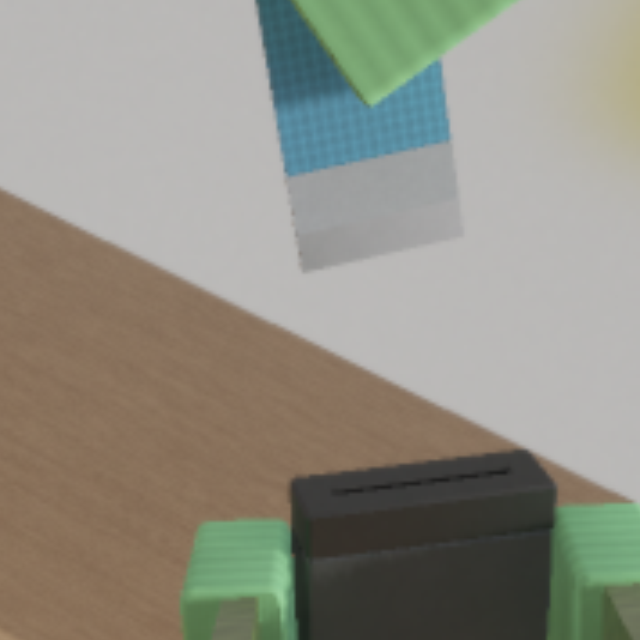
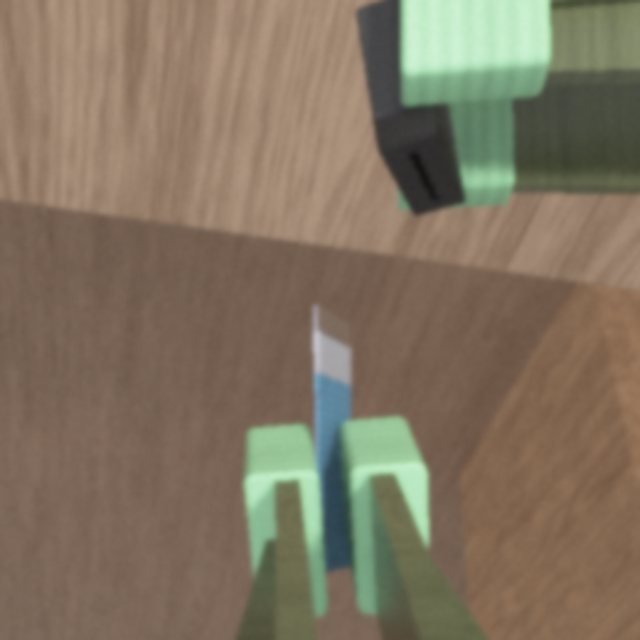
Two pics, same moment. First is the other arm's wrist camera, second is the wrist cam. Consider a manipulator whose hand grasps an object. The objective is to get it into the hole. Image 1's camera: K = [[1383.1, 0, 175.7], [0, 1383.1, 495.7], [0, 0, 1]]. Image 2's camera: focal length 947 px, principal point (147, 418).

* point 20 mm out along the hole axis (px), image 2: (446, 301)
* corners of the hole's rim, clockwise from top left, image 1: (332, 488), (506, 466), (510, 471), (335, 493)
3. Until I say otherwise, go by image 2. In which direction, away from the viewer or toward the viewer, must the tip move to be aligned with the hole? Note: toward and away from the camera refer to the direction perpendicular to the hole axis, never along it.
toward
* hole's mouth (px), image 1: (421, 480)
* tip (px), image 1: (383, 254)
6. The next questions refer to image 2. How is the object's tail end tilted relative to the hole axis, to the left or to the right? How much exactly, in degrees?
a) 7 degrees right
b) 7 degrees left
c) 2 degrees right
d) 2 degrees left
b
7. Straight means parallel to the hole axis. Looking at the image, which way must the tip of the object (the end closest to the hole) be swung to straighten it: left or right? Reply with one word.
left
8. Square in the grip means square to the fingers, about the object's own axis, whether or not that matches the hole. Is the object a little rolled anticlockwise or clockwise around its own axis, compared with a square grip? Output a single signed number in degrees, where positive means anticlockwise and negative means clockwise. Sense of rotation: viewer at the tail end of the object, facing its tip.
19
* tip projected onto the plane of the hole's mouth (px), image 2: (317, 208)
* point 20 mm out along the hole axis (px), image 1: (424, 291)
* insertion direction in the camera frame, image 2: [-0.08, -0.96, 0.25]
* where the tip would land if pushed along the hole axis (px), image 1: (382, 411)
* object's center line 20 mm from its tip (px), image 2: (334, 444)
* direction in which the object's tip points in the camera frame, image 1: [0.20, 0.92, 0.34]
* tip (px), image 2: (333, 315)
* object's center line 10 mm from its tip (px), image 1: (368, 158)
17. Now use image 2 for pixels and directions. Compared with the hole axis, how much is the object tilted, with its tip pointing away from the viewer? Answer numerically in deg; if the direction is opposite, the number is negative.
-8
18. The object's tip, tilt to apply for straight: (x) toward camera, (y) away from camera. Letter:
y
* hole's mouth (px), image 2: (425, 179)
